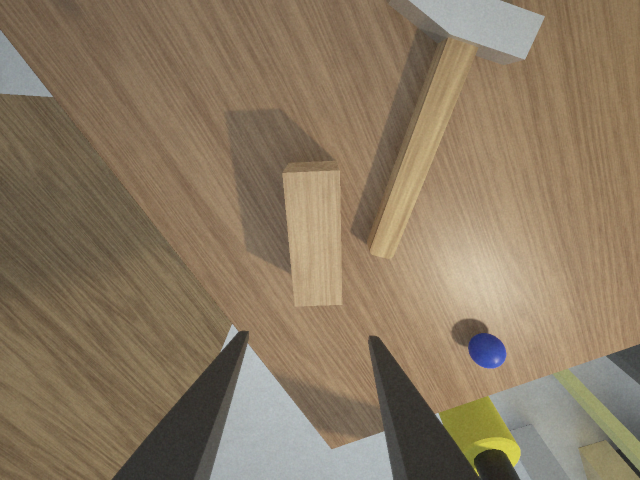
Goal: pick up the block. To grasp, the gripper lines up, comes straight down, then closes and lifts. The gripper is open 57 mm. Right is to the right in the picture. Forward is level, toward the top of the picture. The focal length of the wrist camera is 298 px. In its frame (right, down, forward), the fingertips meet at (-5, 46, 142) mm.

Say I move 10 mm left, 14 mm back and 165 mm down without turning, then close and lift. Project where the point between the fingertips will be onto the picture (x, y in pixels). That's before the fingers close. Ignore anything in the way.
(303, 235)

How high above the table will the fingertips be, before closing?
18 mm

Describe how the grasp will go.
A finger hits the block on the way in.

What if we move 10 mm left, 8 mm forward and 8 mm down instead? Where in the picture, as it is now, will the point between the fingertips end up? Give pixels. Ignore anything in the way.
(289, 311)

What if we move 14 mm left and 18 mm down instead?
(284, 312)

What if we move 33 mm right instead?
(378, 336)

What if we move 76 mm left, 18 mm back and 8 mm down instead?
(165, 353)

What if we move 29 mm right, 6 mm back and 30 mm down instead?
(361, 308)

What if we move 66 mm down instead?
(311, 270)

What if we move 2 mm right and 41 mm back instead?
(312, 397)
